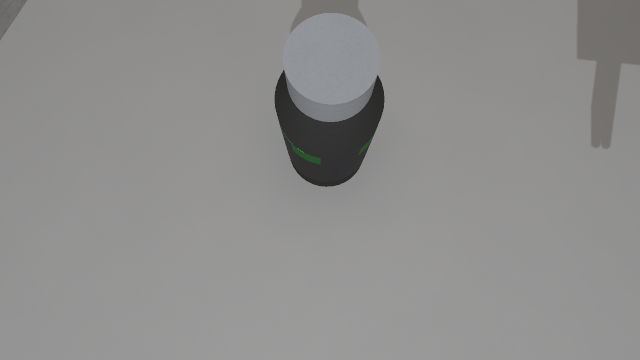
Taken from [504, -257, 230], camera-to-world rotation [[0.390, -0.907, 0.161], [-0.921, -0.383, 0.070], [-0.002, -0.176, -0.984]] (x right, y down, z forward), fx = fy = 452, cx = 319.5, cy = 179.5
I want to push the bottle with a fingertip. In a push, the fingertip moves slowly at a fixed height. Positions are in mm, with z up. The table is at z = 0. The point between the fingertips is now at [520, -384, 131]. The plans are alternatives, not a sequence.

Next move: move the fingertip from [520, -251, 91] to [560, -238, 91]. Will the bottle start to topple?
Yes

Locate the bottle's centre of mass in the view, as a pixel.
[328, 121]

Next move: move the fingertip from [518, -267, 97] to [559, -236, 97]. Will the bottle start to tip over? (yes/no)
yes
